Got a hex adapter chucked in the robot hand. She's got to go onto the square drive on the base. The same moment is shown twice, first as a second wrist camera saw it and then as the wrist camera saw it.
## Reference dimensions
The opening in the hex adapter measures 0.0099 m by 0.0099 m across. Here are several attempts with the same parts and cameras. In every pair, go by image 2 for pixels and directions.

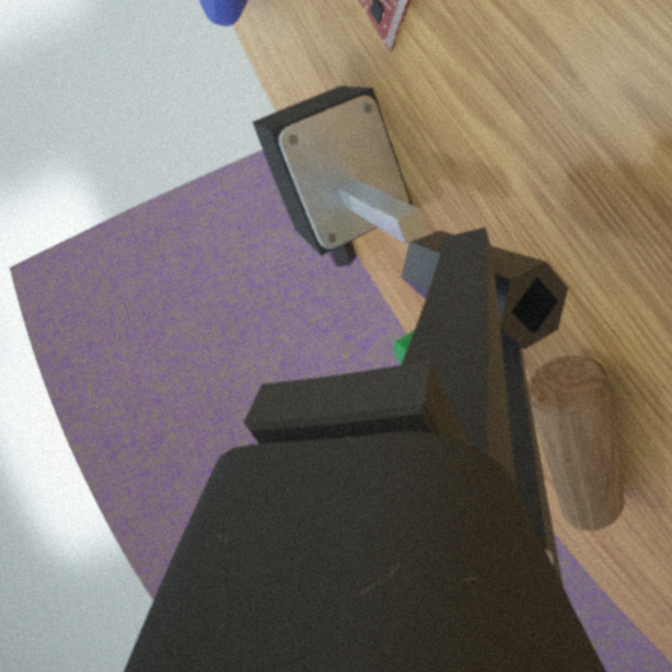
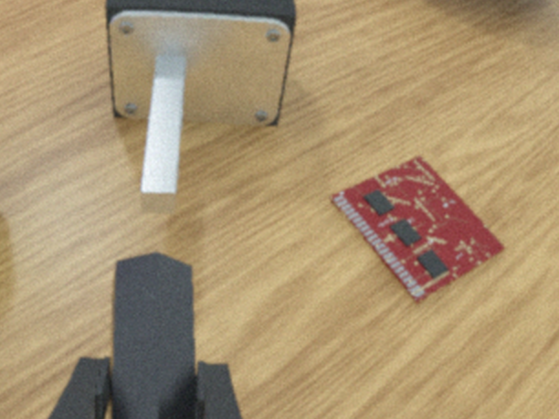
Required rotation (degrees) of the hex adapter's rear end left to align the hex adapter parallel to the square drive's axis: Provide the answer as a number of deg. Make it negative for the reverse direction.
4.6
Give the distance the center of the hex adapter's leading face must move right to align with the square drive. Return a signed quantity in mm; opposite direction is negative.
0
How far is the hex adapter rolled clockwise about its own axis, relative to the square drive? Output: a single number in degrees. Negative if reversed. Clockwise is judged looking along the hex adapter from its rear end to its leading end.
-21.5

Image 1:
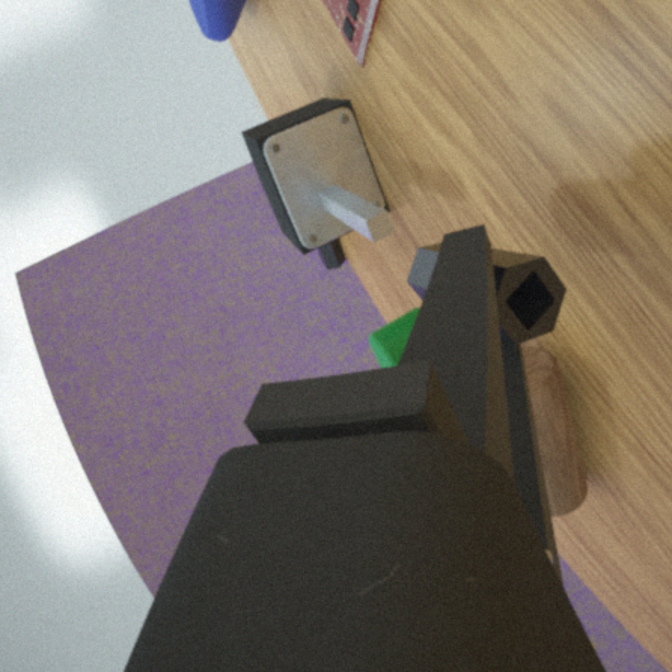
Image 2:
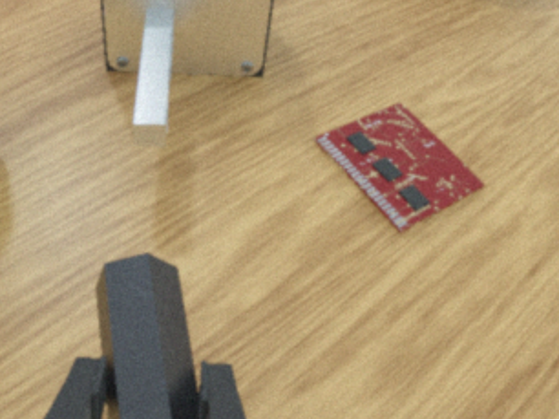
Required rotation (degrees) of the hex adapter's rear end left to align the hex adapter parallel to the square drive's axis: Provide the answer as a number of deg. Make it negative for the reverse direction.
10.3
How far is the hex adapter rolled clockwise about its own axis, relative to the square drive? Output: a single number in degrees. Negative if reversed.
-13.5

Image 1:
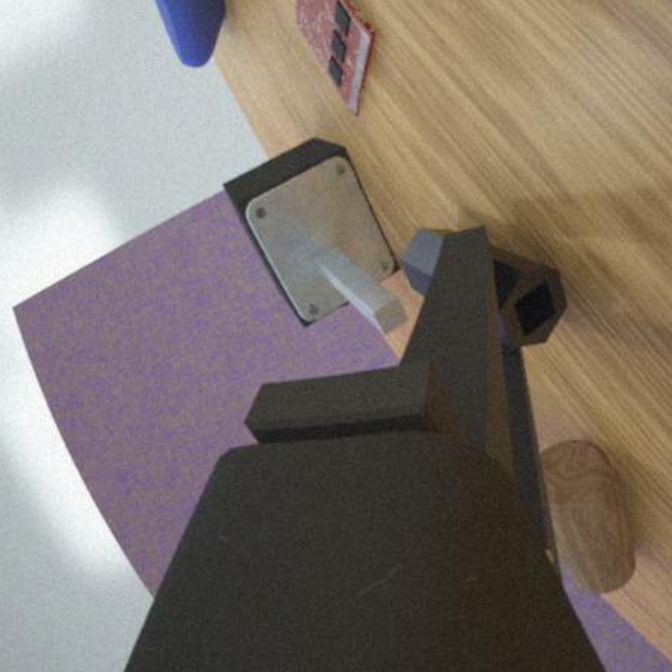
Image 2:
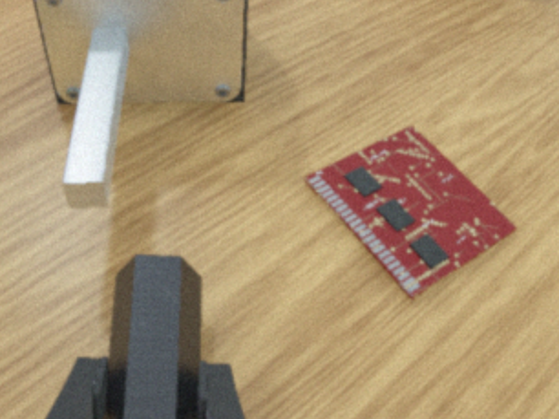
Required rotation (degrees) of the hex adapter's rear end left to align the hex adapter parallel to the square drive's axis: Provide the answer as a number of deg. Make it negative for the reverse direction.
0.6
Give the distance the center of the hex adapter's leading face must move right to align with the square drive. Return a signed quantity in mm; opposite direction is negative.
-19
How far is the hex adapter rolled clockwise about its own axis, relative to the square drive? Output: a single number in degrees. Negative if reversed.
3.3
